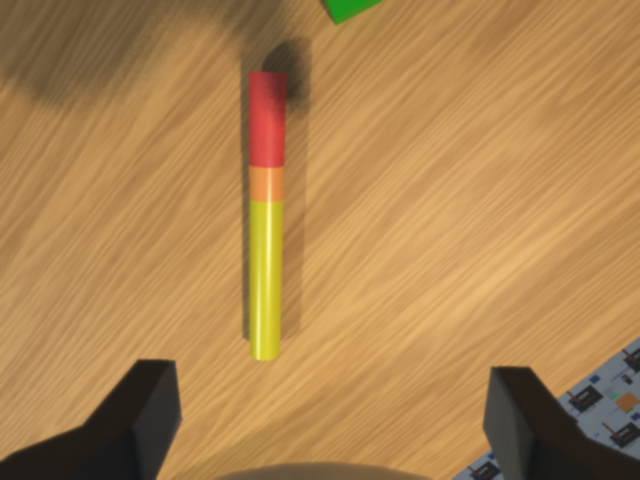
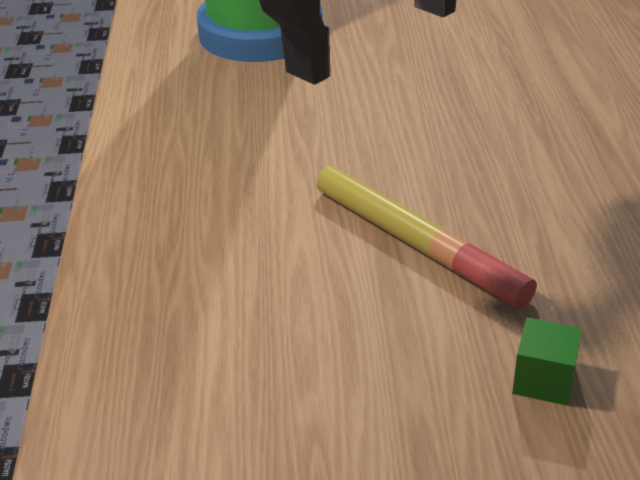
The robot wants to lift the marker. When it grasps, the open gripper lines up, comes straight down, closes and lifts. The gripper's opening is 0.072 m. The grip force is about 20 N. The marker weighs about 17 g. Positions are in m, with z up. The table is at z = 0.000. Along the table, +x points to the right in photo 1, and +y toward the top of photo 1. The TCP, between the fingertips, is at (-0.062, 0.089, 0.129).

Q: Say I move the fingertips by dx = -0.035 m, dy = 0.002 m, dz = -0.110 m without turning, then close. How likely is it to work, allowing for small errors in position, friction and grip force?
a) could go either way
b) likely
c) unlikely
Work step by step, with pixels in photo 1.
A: Open fingertips: (178, 232) and (334, 234)
Their height above the table: 0.019 m
Way in: clear.
Between the pads: nothing. They close 0.003 m short of it.
Answer: c
